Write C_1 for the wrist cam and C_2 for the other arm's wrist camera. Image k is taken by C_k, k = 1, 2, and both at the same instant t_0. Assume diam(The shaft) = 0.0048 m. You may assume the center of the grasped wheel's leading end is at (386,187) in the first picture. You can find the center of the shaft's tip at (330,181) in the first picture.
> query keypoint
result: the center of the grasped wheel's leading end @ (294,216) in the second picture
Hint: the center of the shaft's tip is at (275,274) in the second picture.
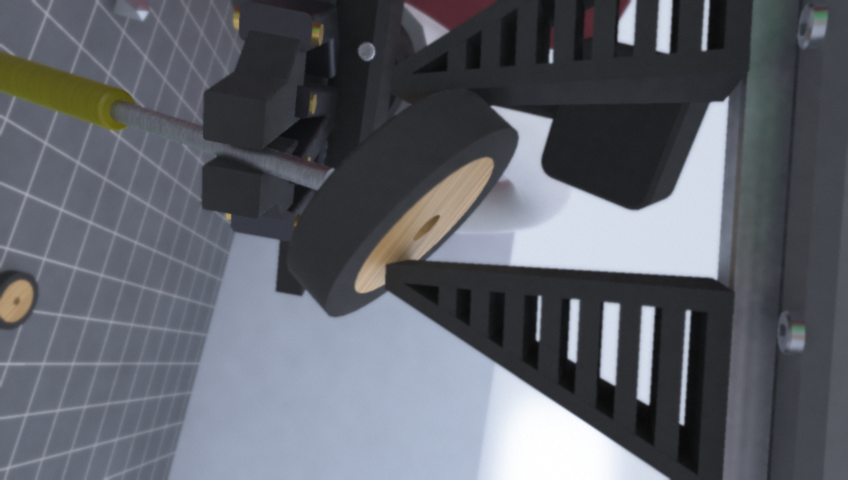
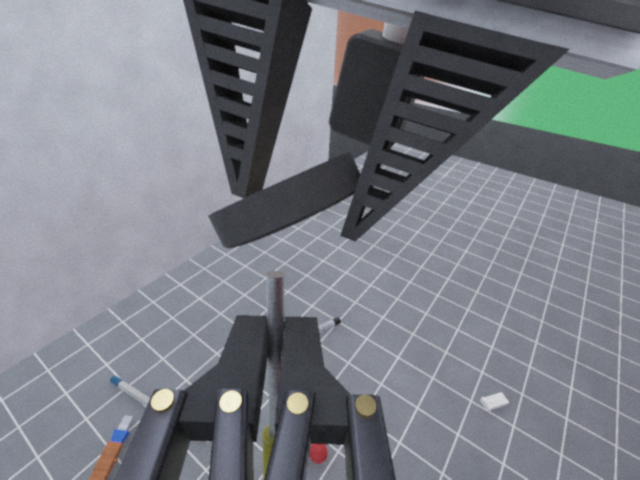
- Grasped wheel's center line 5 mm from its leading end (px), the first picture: (407,208)
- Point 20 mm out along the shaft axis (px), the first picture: (427,213)
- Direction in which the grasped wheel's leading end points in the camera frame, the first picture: [-0.68, -0.70, 0.20]
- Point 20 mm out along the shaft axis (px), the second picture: (274,200)
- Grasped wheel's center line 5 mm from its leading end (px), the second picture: (287,199)
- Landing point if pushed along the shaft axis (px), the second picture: (294,265)
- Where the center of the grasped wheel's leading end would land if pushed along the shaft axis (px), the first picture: (312,162)

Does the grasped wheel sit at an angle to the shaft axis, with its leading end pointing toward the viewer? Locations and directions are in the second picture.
Yes

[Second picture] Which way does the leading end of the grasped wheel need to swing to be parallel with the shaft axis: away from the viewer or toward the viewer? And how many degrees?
Away, 10°

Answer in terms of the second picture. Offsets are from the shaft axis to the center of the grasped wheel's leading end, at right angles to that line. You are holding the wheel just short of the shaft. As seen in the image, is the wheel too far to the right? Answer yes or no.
Yes

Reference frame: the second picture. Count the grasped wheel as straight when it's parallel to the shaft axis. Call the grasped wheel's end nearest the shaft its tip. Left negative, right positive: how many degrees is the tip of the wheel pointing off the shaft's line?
25°

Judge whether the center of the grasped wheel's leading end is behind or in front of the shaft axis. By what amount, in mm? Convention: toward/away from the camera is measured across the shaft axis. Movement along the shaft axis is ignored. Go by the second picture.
Behind, 5.9 mm

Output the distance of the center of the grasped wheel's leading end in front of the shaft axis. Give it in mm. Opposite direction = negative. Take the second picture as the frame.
-5.9

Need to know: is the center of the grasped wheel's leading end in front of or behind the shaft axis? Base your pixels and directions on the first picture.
In front

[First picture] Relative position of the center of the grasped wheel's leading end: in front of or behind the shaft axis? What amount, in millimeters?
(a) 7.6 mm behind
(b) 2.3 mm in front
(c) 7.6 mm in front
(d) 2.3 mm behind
c

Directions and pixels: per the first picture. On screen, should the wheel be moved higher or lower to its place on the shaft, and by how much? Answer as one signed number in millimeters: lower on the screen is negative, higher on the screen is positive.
-2.1 mm

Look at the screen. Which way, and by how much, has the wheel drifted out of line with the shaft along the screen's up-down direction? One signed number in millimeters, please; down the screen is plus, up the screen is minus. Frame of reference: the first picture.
-2.1 mm
